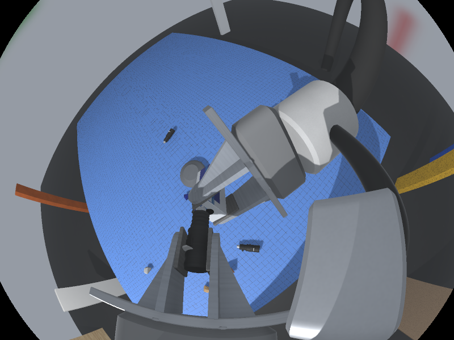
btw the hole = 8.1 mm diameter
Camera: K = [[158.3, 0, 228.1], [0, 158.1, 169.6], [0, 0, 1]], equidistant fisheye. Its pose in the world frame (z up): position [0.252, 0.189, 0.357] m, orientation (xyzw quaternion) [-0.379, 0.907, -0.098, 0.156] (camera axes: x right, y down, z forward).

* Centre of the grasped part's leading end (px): (201, 209)
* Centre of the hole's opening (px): (209, 211)
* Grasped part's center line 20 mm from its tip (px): (199, 231)
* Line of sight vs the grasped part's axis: 53°
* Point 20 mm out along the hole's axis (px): (208, 231)
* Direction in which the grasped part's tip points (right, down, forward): [-0.03, -0.62, 0.78]
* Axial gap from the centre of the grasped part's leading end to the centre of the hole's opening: 6 mm
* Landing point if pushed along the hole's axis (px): (202, 203)
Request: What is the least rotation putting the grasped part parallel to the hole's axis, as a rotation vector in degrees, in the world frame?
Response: [3, 1, 3]
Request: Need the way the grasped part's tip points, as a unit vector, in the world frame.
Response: [0.71, -0.46, -0.54]
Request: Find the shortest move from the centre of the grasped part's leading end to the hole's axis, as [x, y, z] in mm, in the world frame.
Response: [-6.6, 1.7, -9.3]
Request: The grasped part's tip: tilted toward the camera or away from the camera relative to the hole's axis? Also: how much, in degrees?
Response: 4° toward
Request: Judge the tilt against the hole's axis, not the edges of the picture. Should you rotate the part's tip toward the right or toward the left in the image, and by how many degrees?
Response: Toward the left, 2°
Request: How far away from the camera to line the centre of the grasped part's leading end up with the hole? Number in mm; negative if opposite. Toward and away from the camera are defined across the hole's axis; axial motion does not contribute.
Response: 10
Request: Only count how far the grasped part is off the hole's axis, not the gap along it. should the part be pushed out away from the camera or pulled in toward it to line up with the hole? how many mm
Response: pushed out away from the camera, 10 mm
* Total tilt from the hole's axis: 4°
